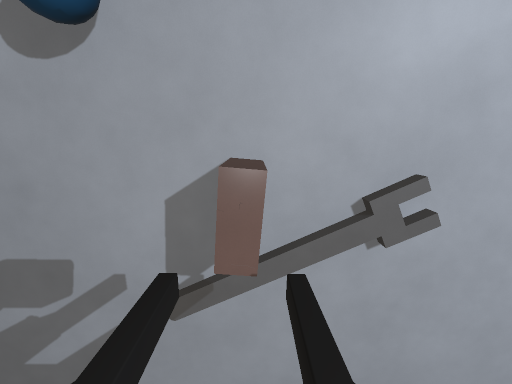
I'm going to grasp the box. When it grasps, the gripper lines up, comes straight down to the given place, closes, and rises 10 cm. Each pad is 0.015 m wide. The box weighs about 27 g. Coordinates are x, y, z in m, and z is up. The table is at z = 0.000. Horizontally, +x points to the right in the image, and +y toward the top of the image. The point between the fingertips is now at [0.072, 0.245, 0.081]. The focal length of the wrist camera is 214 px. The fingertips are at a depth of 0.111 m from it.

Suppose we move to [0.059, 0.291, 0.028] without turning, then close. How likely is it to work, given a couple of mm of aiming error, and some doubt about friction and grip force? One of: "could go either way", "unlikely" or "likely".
unlikely

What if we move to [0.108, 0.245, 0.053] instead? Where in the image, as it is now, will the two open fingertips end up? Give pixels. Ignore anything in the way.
[249, 256] and [335, 257]

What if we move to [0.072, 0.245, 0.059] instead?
[190, 262] and [281, 262]
